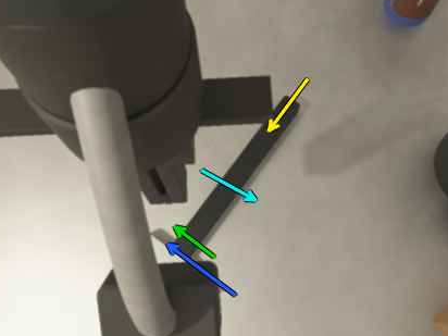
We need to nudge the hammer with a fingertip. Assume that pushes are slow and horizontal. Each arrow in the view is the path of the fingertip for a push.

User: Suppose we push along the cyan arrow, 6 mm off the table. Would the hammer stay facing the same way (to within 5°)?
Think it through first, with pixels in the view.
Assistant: The push goes from (202, 170) to (255, 199).
In the view, it goes mostly right.
The center of mass is at (177, 250).
The push's line passes above the center of mass.
Pushing right, above the center of mass, turns it clockwise.
Answer: No.
